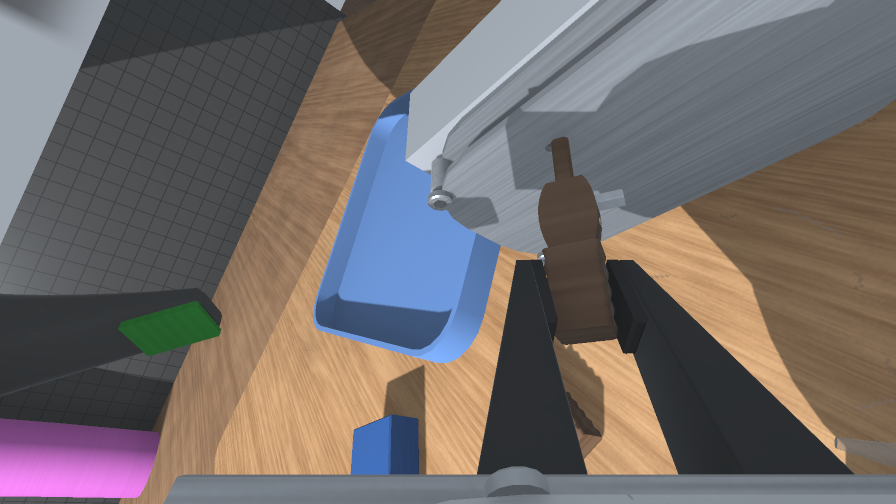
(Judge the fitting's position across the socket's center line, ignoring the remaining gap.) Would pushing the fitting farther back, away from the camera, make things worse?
No
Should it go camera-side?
No.
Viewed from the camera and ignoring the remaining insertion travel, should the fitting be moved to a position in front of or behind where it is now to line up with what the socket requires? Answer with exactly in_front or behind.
behind
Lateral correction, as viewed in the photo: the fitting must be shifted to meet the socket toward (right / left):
Left
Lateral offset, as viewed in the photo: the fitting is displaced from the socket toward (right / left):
Right
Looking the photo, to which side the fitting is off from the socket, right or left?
Right
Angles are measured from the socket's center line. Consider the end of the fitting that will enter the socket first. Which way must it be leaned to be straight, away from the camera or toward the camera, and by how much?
Away from the camera, 3°
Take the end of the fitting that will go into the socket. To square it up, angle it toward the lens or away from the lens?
Away from the lens
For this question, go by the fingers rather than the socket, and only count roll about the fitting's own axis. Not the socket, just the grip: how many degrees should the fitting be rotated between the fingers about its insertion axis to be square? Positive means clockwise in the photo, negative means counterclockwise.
25°
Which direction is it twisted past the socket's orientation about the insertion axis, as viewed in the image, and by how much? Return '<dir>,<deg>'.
clockwise,24
